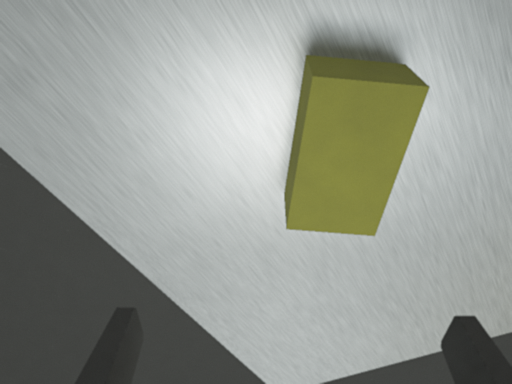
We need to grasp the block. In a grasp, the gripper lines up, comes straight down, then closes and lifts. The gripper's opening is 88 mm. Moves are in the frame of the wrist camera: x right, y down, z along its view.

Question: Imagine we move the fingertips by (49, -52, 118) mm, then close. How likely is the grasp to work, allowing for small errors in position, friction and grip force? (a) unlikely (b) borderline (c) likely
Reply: b

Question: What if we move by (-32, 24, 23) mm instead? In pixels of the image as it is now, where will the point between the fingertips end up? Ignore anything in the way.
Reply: (195, 369)

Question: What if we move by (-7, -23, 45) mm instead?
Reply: (265, 229)
